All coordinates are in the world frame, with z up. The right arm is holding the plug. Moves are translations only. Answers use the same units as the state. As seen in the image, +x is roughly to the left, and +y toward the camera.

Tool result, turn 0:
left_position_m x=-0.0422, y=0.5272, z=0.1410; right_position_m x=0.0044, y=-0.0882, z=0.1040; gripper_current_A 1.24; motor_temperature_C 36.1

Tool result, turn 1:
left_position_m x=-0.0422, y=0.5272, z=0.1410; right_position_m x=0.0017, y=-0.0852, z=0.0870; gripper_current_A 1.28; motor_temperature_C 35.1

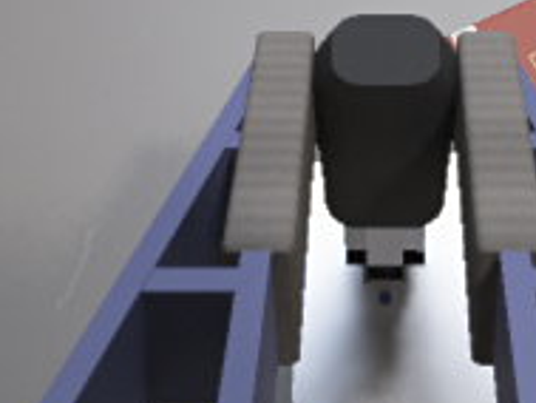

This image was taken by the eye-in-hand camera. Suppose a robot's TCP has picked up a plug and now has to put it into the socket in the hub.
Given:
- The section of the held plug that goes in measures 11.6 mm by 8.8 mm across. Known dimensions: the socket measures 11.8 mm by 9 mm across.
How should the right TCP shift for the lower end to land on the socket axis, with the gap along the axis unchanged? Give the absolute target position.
x=0.0016, y=-0.0853, z=0.0870
